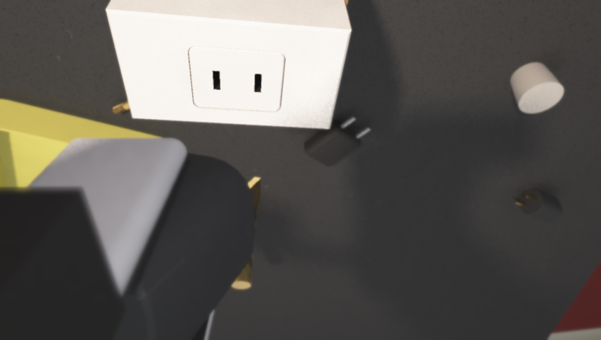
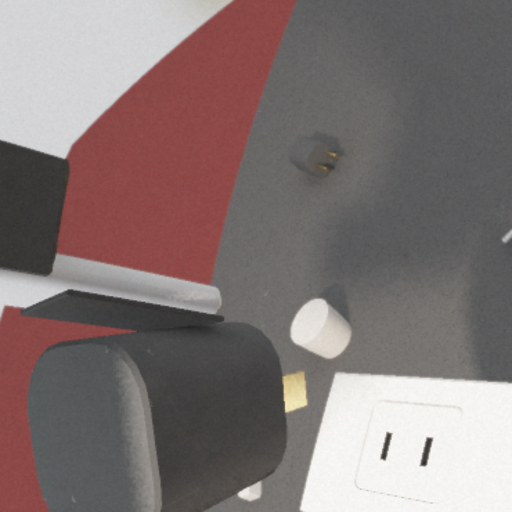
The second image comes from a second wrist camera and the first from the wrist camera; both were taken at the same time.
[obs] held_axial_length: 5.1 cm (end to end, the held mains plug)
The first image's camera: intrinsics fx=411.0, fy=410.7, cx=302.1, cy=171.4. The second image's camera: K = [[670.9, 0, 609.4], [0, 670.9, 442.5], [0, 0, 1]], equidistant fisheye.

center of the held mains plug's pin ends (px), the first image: (234, 184)
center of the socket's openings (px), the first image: (237, 81)
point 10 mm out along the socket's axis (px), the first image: (235, 102)
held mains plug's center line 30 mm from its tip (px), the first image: (163, 245)
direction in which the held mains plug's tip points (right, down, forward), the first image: [0.28, -0.34, 0.90]
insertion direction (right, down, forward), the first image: [-0.05, -0.74, 0.67]
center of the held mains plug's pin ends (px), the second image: (274, 388)
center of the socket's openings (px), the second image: (405, 448)
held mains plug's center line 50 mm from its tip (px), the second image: (91, 445)
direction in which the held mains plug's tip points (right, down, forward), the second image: [0.05, -0.21, 0.98]
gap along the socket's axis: 41 mm
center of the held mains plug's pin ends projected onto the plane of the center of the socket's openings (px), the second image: (401, 443)
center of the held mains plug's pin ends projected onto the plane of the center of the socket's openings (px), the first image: (242, 85)
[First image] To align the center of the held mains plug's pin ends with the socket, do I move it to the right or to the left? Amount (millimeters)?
left, 2 mm
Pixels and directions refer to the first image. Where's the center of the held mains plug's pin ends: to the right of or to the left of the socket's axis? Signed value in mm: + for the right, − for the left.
2
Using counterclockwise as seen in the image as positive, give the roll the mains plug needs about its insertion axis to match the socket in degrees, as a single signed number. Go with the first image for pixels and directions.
-6
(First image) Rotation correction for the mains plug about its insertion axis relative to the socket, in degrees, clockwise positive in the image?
+6
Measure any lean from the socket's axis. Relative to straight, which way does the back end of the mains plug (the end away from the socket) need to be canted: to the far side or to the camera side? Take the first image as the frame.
Far side
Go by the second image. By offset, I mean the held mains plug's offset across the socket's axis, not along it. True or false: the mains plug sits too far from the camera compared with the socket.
True
